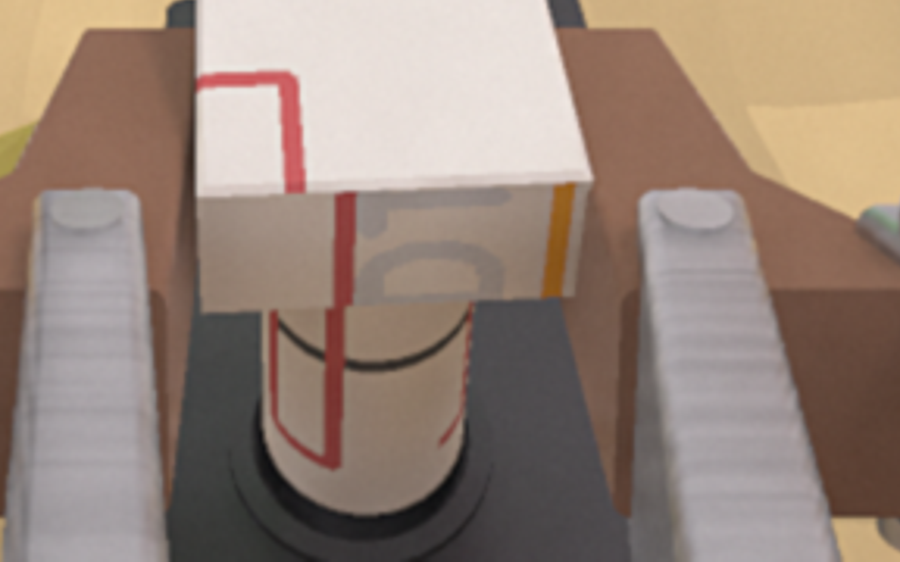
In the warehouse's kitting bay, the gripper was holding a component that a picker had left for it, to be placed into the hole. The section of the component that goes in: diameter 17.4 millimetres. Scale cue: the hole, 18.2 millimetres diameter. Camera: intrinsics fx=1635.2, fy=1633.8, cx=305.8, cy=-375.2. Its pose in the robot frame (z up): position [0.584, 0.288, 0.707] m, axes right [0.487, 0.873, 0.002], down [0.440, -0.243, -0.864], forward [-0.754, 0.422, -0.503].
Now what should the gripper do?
It's lined up and straight, so push it straight in.

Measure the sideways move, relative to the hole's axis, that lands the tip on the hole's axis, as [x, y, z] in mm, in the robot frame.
[0.1, -0.3, 0.0]

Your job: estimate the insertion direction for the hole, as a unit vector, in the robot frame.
[0.00, 0.00, -1.00]

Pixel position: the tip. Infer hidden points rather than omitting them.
(362, 424)

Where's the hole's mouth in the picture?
(360, 434)

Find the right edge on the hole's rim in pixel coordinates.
(463, 439)

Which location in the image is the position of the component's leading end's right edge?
(450, 429)

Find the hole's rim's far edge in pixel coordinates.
(363, 343)

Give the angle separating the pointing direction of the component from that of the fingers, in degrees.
71°

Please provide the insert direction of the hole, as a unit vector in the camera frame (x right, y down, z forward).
[0.00, 0.86, 0.50]

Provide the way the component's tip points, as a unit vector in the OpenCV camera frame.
[-0.01, 0.87, 0.50]

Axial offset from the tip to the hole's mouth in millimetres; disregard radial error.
1.1 mm

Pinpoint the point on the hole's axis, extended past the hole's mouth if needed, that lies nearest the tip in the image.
(360, 426)

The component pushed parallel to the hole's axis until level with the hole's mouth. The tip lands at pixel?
(362, 431)
